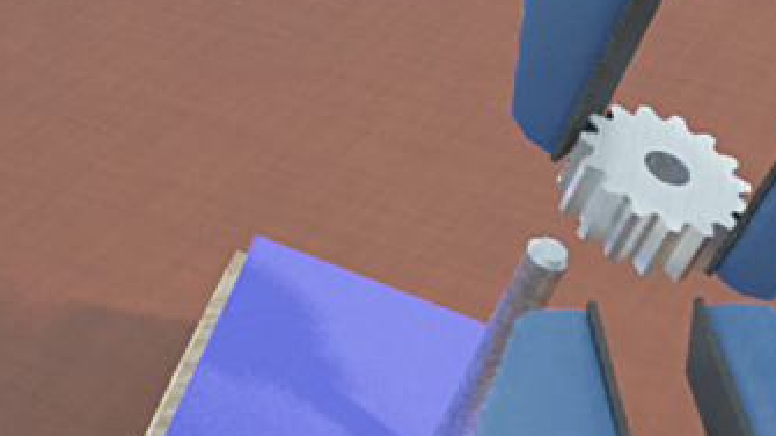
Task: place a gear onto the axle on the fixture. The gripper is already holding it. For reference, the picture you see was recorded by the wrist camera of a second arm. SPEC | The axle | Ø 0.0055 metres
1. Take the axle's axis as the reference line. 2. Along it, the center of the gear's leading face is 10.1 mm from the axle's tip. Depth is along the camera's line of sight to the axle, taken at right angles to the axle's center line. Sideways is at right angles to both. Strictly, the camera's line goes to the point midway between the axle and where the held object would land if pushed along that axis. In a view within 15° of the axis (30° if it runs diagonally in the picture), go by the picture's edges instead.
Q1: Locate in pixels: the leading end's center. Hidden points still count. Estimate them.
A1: x=640, y=214

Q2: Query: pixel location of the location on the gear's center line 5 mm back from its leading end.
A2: x=658, y=182

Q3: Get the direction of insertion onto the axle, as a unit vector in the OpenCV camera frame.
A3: [-0.33, 0.63, 0.71]

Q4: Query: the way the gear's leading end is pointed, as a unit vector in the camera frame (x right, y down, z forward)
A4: [-0.34, 0.62, 0.71]

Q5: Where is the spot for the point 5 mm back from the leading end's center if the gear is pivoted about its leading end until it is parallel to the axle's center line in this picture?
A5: x=658, y=182

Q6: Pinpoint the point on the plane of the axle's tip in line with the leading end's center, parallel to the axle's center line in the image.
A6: x=605, y=274

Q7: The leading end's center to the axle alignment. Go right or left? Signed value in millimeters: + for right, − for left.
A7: -7.3

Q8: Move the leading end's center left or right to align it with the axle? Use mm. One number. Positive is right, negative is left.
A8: -7.3

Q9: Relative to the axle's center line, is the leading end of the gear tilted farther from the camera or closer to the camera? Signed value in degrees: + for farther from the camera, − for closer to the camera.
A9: +1
